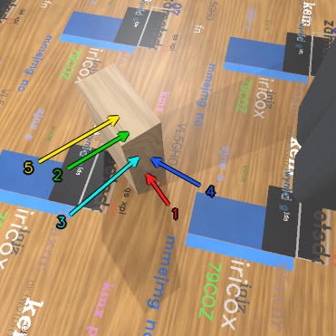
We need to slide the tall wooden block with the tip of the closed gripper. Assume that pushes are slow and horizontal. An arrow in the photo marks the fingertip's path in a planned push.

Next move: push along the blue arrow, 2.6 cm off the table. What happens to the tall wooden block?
It slides along with almost no turn.
